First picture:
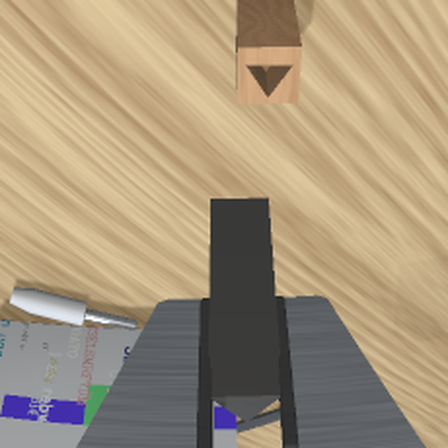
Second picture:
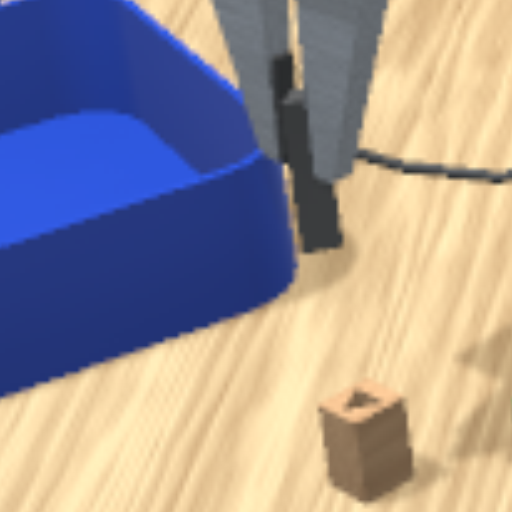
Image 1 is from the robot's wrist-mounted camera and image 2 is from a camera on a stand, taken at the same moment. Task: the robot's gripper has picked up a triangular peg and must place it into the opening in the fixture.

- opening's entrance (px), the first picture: (269, 76)
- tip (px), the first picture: (239, 207)
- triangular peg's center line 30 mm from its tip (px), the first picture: (244, 370)
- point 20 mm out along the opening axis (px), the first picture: (275, 141)
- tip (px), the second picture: (320, 246)
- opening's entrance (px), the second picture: (361, 400)
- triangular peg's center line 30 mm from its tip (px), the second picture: (302, 119)
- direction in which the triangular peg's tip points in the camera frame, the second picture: [0.11, 0.83, 0.54]
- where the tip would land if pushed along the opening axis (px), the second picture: (341, 390)
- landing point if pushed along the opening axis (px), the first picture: (236, 76)
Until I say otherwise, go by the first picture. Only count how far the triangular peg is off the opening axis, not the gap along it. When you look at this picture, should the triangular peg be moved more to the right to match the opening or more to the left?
right
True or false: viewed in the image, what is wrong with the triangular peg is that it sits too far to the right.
False
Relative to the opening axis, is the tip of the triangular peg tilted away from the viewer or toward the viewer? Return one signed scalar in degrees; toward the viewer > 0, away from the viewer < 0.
0
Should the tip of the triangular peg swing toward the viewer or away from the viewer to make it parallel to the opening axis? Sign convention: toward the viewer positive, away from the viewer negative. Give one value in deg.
0
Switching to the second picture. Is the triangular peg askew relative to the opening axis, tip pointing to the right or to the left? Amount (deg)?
0°
